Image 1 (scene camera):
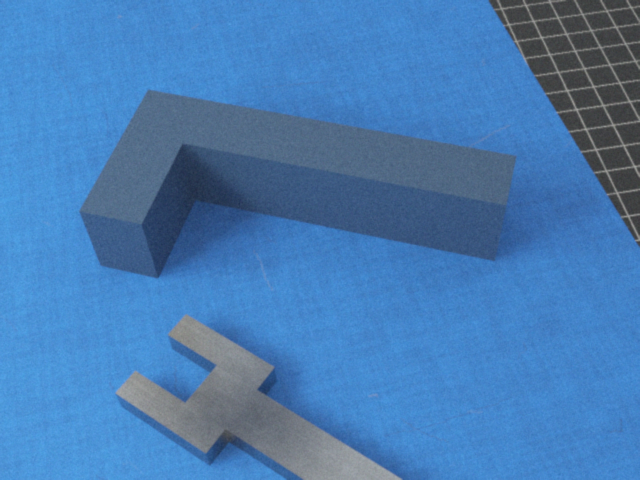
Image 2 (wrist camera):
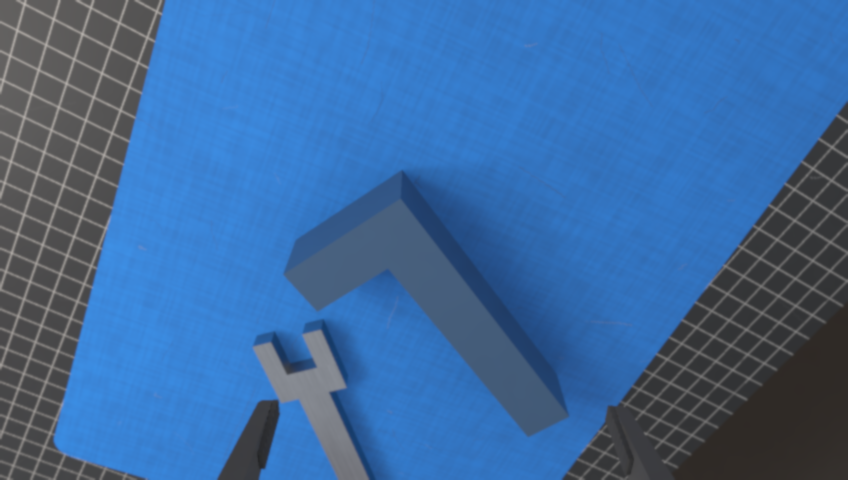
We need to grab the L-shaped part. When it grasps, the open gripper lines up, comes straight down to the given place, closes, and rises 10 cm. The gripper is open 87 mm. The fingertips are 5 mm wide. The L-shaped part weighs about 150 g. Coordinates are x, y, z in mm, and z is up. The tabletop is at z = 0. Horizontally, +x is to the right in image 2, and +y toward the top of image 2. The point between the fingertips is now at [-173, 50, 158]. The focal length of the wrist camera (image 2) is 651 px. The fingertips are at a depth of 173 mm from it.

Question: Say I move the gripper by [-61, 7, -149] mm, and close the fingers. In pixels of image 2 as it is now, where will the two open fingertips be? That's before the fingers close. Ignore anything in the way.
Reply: [206, 174] and [394, 179]

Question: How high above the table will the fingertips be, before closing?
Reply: 9 mm

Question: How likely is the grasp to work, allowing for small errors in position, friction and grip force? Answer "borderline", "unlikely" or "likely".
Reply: unlikely

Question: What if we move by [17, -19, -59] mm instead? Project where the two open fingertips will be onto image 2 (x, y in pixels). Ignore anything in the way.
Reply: [362, 333] and [603, 338]
